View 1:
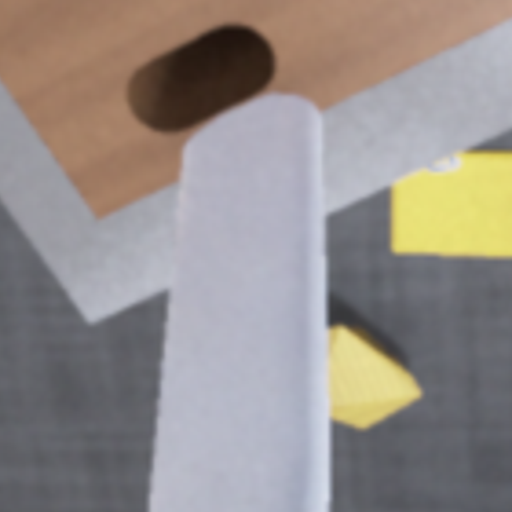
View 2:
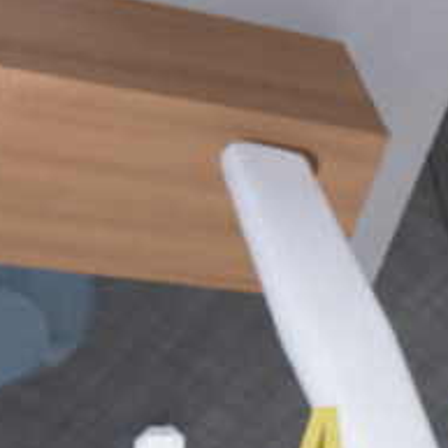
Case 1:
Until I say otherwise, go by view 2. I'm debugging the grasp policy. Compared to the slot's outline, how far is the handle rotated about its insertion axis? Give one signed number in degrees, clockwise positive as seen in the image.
3°
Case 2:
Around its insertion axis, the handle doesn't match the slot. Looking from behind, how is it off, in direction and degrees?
Clockwise by 3°
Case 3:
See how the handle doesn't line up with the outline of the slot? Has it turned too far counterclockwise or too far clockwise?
clockwise
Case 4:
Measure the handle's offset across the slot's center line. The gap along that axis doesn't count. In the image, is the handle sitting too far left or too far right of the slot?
Left
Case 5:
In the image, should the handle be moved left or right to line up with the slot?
Right
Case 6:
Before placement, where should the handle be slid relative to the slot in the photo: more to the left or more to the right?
It should be slid more to the right.
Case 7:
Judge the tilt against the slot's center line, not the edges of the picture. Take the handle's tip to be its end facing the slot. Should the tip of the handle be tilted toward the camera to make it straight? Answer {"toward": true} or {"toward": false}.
{"toward": true}
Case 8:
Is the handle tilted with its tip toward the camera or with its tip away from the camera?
It's tilted 7° with its tip away from the camera.
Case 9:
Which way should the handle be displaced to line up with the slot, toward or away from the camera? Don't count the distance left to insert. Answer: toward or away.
away
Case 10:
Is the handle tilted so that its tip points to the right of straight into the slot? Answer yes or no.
no
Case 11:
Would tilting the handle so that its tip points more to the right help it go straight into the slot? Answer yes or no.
yes
